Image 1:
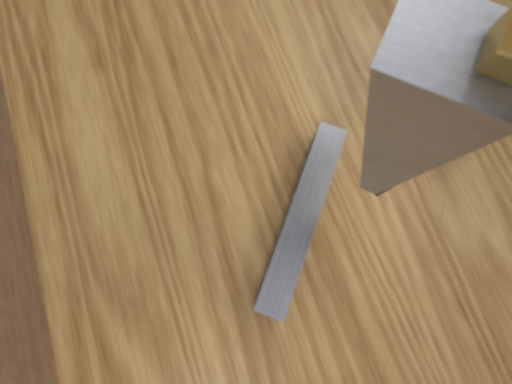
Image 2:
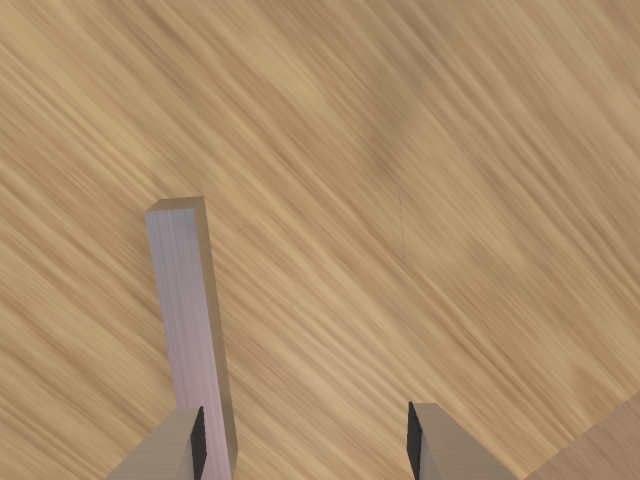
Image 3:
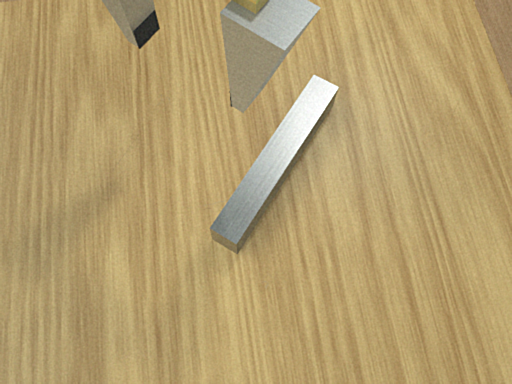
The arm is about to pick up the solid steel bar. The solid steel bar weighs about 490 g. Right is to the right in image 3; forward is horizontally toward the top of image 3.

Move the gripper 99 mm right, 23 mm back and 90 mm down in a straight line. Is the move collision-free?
No
